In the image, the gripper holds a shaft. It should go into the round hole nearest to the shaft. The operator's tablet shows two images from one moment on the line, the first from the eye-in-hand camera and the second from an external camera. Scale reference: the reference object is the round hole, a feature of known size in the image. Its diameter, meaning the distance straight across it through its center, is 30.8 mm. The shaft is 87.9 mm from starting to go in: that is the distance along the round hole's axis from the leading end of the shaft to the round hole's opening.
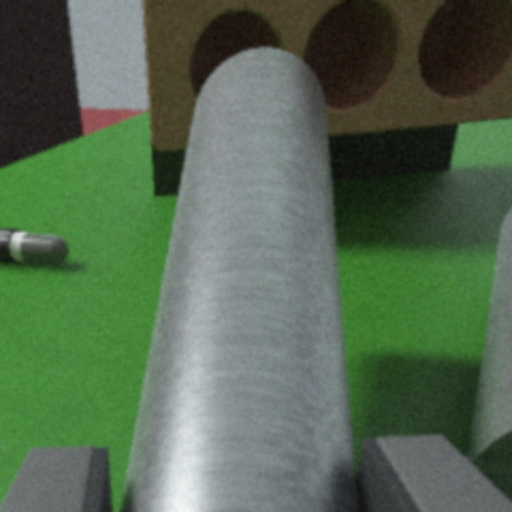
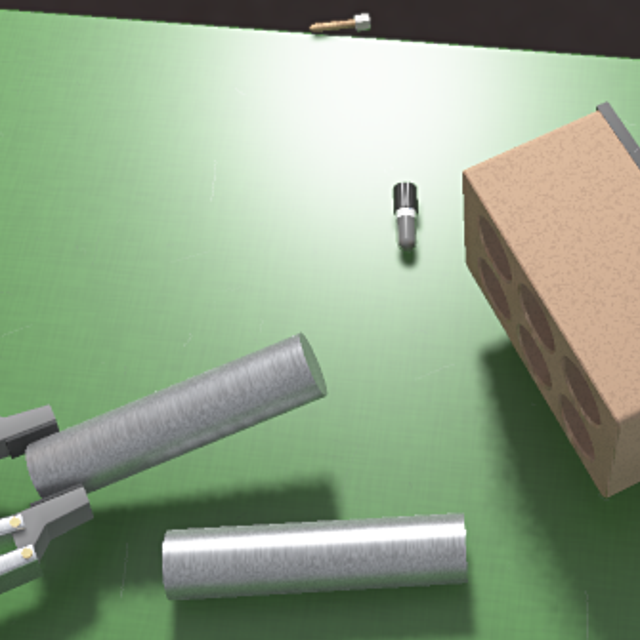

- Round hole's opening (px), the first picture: [236, 67]
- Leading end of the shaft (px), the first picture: [258, 122]
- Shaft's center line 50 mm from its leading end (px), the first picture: [251, 238]
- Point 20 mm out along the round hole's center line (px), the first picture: [242, 76]
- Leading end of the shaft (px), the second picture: [313, 364]
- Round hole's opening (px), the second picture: [493, 290]
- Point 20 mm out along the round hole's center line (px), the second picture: [454, 308]
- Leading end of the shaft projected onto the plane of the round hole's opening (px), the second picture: [489, 282]
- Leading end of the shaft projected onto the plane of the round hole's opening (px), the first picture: [223, 68]
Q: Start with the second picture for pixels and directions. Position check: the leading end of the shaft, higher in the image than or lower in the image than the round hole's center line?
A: Higher
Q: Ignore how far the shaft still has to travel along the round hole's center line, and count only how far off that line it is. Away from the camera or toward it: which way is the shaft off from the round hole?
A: away
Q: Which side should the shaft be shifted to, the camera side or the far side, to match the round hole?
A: The camera side, 2 mm.
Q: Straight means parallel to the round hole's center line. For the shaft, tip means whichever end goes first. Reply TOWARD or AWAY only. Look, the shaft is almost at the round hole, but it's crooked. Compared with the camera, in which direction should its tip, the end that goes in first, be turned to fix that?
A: AWAY
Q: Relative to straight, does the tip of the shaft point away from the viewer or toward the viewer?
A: toward
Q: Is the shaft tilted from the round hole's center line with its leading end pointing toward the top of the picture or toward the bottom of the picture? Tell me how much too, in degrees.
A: Down, 3 degrees
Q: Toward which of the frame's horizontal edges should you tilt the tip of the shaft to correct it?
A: Toward the top edge
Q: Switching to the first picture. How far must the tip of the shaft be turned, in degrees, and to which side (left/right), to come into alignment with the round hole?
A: 7 degrees, left
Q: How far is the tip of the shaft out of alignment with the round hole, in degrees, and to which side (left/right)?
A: 7 degrees, right
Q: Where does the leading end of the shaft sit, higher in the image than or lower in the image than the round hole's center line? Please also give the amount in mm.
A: 0 mm
